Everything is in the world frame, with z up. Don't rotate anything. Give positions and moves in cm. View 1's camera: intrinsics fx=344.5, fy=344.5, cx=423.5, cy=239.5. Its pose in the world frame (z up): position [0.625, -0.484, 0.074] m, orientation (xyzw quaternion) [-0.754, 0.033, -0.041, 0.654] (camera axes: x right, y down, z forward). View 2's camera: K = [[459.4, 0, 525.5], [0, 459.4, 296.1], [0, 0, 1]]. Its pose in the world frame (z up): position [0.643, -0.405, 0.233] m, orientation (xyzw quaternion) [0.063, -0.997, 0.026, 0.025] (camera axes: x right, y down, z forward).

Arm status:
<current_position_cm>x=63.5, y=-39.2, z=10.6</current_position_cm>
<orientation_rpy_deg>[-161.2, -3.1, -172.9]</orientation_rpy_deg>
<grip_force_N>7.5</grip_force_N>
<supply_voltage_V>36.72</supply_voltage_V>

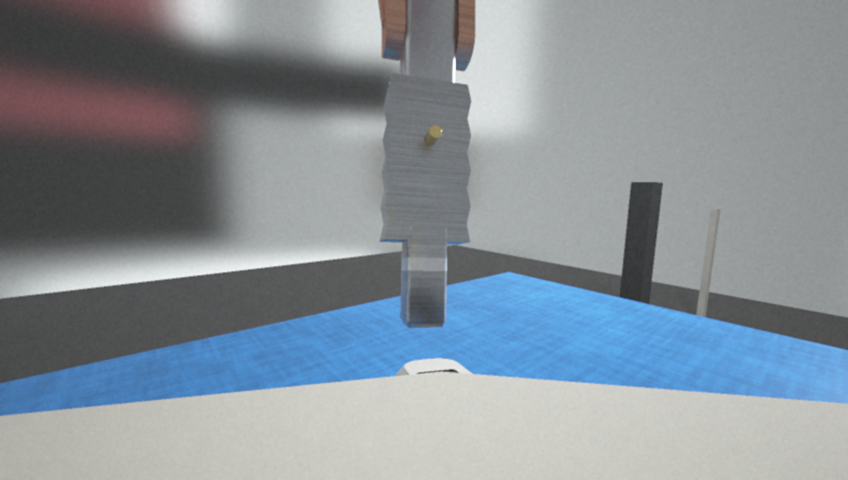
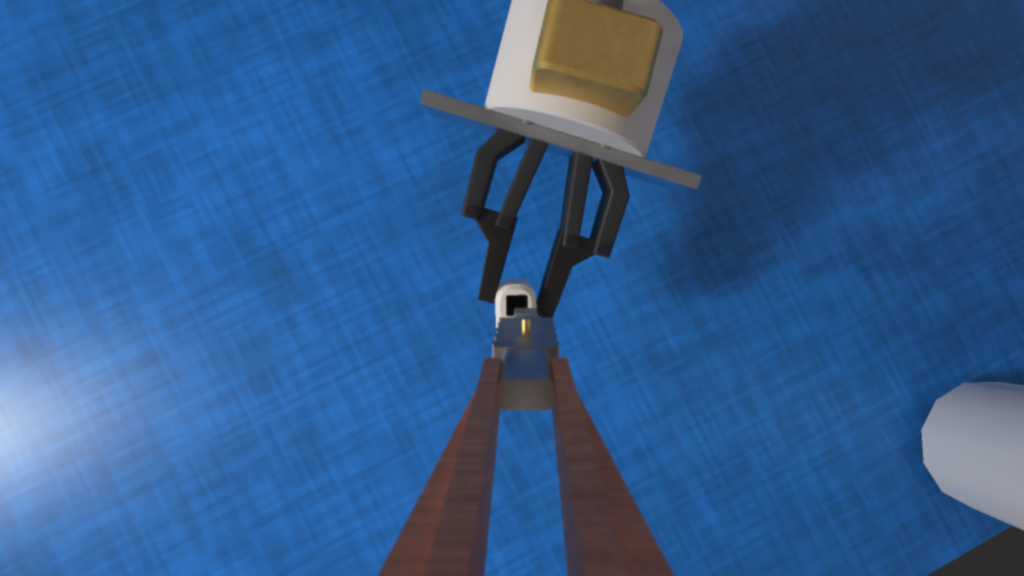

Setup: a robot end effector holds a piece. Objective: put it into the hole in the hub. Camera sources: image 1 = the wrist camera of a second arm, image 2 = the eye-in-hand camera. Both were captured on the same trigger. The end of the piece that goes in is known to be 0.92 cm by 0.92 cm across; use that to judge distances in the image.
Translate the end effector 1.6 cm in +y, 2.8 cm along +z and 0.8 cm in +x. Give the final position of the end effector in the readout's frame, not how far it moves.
x=64.3, y=-37.6, z=13.4

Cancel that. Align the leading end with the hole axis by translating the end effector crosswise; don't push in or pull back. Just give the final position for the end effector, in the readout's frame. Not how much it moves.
x=63.9, y=-39.5, z=10.7
